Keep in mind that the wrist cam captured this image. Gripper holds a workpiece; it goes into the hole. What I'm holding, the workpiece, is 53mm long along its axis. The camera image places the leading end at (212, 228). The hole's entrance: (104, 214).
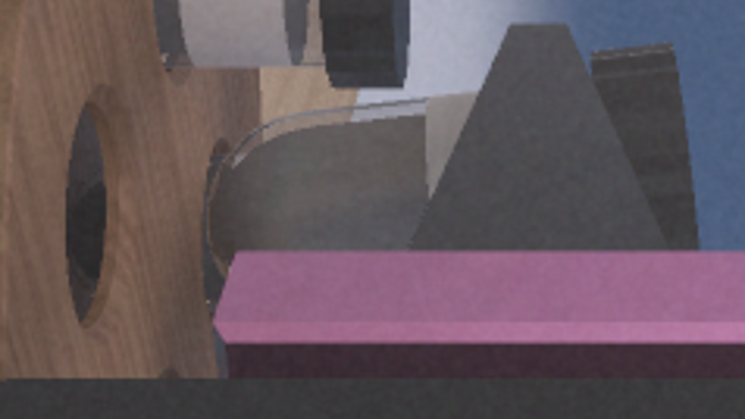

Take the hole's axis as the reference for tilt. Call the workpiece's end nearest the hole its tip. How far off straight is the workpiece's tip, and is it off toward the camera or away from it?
3°, away from the camera
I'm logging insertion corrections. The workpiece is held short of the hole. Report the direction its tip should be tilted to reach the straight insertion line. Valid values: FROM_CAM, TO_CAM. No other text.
TO_CAM
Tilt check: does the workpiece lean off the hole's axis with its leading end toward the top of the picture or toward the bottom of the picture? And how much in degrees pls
Down, 6°
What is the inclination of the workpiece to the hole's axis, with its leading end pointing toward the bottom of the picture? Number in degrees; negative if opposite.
6
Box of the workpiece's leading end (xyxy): [206, 207, 217, 249]
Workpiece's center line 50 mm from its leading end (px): (658, 179)
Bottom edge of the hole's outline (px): (102, 327)
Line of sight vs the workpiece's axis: 75°
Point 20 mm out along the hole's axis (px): (285, 214)
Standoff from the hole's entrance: 1.14 cm
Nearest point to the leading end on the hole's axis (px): (207, 214)
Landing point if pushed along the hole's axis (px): (109, 228)
